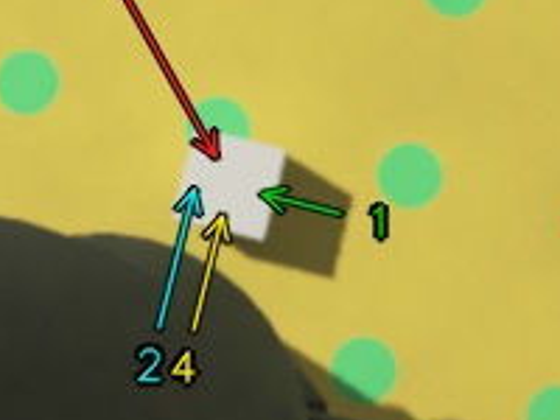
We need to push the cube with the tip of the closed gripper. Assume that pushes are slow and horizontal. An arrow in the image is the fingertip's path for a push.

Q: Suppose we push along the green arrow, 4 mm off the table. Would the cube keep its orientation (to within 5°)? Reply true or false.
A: true
